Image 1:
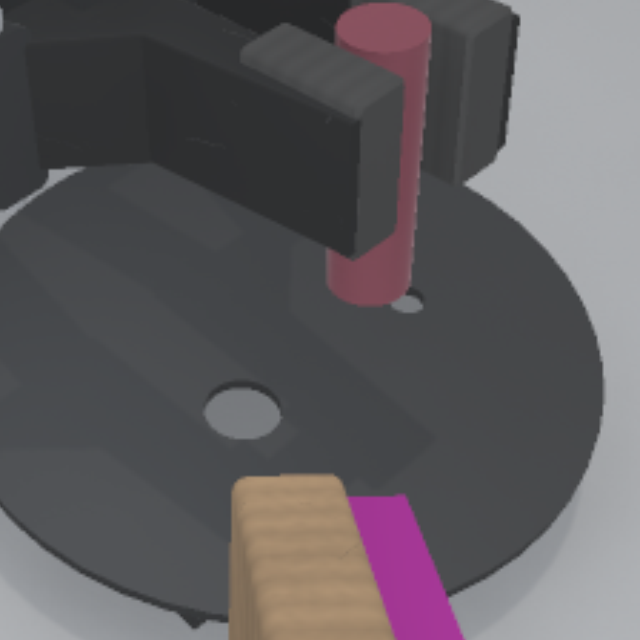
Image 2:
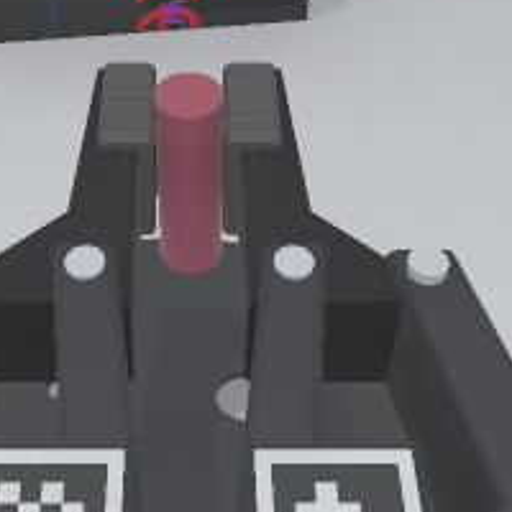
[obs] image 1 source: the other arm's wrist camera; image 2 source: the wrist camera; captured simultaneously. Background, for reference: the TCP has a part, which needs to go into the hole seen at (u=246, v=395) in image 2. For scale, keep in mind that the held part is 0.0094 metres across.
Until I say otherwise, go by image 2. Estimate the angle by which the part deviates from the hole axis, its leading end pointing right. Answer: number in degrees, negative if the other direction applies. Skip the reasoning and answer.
1
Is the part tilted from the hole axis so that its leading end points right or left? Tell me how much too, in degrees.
Right, 1 degree
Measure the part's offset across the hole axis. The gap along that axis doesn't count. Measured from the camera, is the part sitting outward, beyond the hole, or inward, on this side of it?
Outward
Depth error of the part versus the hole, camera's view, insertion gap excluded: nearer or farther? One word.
farther
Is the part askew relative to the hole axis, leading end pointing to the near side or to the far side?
Far side
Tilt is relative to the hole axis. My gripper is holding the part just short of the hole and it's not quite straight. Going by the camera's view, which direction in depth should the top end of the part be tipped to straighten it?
Away from the camera
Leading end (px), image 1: (368, 279)
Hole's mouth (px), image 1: (242, 409)
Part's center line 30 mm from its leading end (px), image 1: (382, 44)
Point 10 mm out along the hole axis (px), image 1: (247, 354)
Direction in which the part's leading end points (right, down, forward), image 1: [0.06, 0.70, 0.71]
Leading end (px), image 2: (191, 250)
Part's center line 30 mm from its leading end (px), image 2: (188, 105)
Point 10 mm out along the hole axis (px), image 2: (248, 353)
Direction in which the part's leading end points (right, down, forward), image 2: [0.01, 0.73, 0.68]
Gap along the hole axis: 0.0230 m
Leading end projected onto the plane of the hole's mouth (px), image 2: (189, 350)
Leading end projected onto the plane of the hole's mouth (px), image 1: (346, 412)
